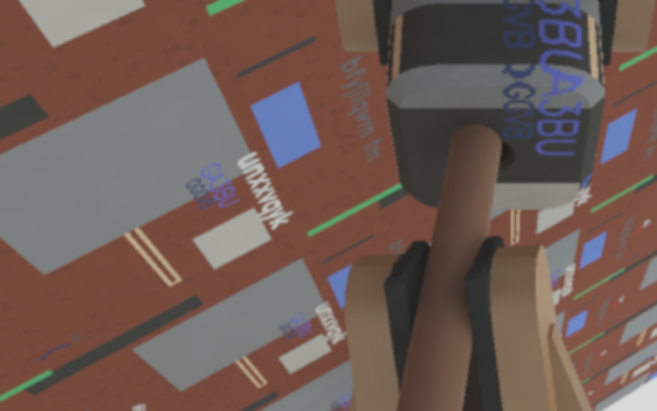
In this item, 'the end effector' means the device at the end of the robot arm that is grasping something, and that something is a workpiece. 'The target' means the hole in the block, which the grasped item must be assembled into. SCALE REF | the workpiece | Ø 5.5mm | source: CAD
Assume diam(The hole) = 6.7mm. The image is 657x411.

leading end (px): (476, 143)
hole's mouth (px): (481, 156)
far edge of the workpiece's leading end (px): (475, 162)
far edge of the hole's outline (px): (481, 171)
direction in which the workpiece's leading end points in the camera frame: [0.10, -0.68, 0.73]

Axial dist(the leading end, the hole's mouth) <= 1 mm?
yes
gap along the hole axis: 1.0 mm
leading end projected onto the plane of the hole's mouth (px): (476, 136)

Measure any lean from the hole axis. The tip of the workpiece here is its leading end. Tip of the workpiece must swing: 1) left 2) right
1

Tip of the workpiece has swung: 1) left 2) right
2

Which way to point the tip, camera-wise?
Toward the camera.

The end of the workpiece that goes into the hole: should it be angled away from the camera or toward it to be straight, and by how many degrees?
Toward the camera, 17°

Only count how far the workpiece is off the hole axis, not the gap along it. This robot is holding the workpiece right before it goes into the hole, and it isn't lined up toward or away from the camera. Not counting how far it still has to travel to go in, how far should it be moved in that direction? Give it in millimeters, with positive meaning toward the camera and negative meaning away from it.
-4.3 mm

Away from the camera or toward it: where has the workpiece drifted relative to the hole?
Toward it
